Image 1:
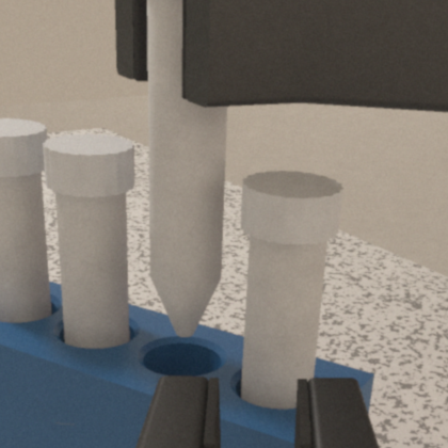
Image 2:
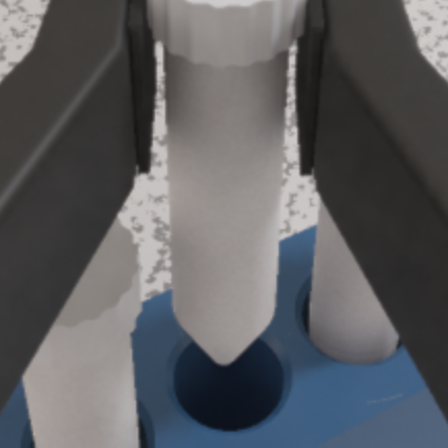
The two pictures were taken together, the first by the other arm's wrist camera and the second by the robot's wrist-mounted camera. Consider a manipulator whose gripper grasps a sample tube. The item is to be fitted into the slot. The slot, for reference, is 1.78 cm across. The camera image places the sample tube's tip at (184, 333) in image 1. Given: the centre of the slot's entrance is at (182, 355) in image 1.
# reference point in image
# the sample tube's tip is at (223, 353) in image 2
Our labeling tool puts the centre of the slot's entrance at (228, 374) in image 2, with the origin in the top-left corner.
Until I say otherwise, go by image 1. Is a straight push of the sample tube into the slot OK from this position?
Yes. It's lined up and straight, so guide it straight in.

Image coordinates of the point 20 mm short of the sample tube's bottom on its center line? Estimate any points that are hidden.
(186, 247)

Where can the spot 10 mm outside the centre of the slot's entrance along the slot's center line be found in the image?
(182, 315)

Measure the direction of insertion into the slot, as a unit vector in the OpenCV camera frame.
[-0.05, 0.87, 0.49]

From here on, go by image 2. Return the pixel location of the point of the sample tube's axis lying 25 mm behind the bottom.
(224, 251)

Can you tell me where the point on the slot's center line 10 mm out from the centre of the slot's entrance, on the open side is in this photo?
(229, 337)

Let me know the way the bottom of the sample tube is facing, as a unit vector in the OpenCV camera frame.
[0.00, 0.80, 0.60]

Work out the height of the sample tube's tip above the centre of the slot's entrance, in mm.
5.9

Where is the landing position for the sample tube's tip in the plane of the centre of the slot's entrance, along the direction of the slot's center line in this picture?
(223, 374)

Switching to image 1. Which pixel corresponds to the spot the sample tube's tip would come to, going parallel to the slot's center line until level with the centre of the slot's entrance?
(184, 357)

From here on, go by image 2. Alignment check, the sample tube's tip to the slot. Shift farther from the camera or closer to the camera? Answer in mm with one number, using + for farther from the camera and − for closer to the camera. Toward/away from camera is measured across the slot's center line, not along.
+0.1
